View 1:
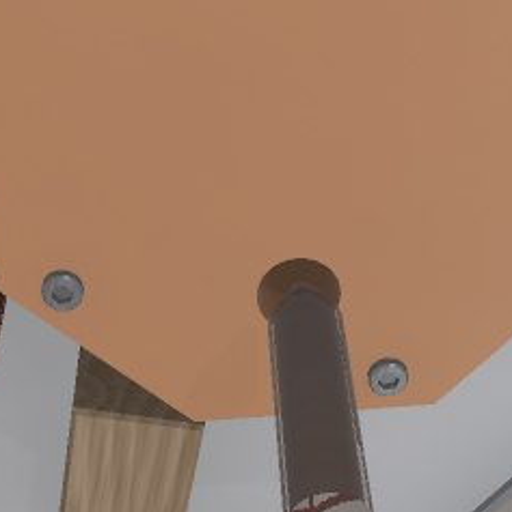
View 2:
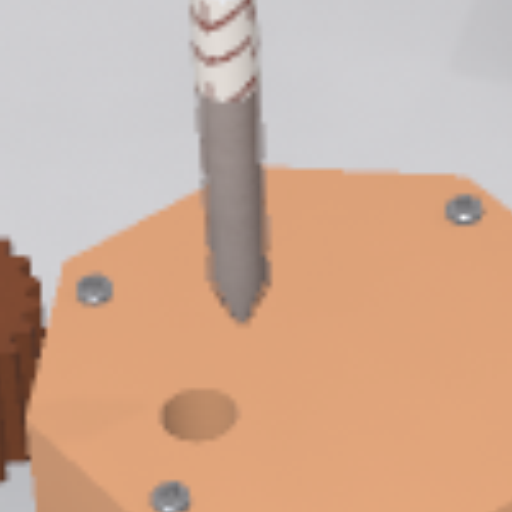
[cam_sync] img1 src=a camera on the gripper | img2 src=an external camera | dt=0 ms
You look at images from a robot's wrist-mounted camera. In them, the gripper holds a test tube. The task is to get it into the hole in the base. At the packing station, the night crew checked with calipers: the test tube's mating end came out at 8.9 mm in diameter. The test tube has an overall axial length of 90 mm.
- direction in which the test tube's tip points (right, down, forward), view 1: [-0.01, -0.67, 0.74]
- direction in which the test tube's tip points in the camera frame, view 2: [0.05, 0.75, 0.66]
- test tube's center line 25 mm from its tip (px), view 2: (234, 189)
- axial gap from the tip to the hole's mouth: 0.0131 m
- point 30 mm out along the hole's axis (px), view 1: (312, 430)
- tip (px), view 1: (301, 290)
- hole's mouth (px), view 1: (298, 295)
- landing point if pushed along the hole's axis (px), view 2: (246, 387)
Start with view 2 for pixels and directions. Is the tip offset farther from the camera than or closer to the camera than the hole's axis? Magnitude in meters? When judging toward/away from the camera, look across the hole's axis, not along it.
0.0050 m farther
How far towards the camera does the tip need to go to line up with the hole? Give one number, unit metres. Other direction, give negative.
0.0050
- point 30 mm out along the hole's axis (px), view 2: (186, 259)
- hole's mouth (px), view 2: (198, 414)
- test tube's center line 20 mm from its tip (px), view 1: (312, 383)
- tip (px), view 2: (242, 320)
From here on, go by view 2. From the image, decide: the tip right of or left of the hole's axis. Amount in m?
0.0072 m right
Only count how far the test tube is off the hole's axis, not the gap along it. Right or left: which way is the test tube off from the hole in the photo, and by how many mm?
Right, 7.2 mm
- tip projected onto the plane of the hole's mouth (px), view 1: (295, 237)
